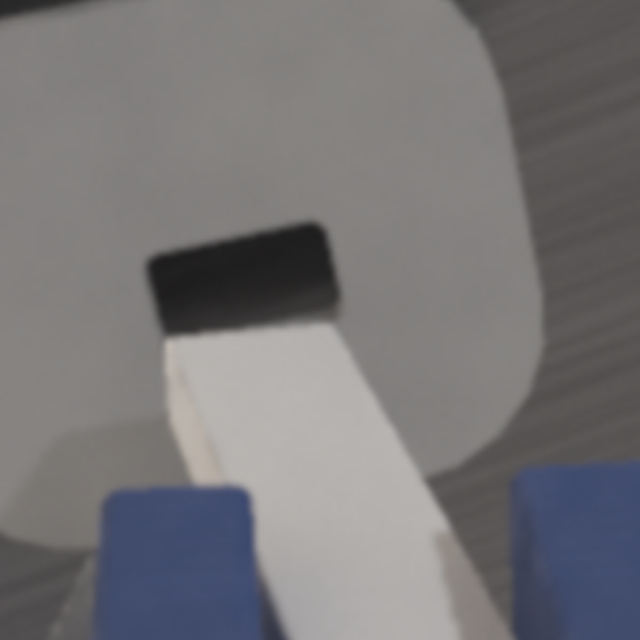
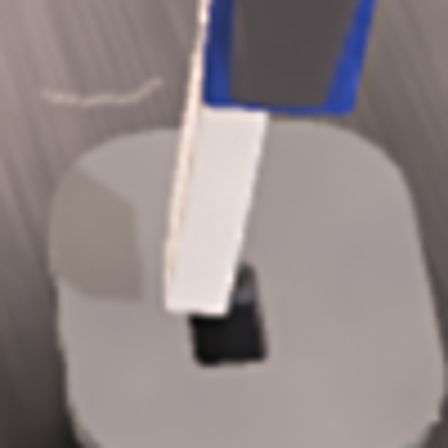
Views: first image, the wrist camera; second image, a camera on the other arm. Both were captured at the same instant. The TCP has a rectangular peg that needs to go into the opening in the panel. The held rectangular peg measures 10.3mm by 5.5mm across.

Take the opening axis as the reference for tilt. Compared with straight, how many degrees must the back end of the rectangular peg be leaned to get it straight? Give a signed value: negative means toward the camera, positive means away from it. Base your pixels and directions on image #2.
+8°
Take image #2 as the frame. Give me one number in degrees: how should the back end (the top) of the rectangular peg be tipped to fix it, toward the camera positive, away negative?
-8°
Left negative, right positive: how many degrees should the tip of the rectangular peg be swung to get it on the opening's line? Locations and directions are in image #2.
2°
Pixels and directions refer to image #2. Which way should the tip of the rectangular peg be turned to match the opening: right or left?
Right
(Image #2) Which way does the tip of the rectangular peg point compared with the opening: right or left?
Left
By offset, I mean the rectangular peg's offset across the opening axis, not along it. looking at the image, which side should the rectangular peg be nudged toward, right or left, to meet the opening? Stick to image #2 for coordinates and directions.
right
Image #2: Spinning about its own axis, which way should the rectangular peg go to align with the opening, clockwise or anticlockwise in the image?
It should go anticlockwise.
